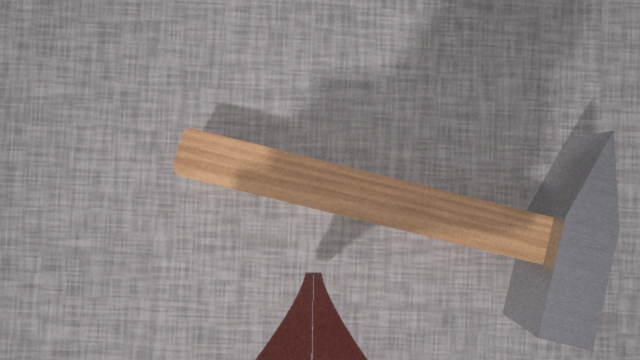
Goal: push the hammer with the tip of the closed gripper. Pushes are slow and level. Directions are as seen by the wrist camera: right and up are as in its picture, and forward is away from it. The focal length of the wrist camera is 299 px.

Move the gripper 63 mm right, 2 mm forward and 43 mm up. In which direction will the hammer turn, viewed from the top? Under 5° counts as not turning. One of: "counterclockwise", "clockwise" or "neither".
clockwise

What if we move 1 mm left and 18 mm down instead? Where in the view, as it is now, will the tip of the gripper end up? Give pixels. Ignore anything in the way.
(311, 316)

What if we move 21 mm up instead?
(313, 229)

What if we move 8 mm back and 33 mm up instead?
(313, 204)

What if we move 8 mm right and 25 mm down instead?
(332, 332)

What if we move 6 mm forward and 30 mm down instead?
(313, 336)
